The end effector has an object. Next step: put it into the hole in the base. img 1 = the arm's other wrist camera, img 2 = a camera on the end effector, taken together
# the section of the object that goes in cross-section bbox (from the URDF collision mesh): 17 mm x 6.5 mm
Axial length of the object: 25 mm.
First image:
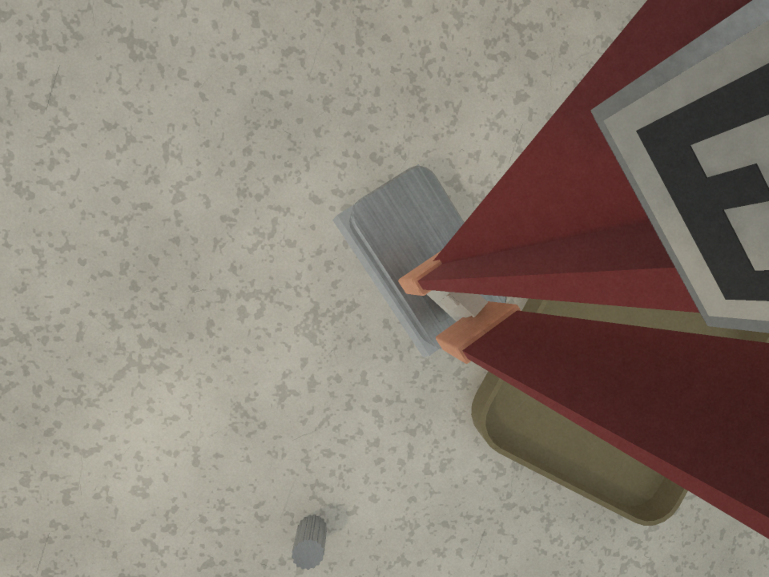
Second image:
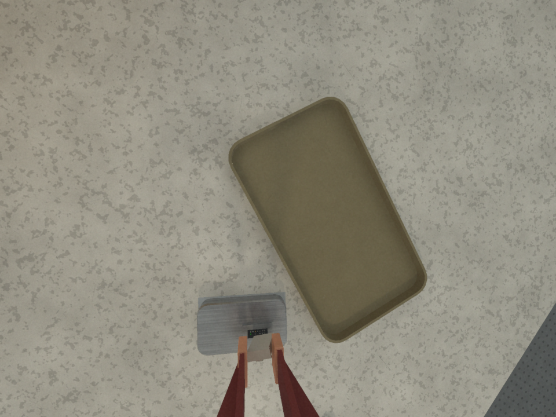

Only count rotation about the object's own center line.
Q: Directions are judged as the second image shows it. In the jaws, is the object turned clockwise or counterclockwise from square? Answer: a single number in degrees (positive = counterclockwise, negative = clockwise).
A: 11.9
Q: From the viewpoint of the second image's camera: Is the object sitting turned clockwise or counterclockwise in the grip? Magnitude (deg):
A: counterclockwise, 11.9 deg
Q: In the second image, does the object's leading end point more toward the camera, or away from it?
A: away
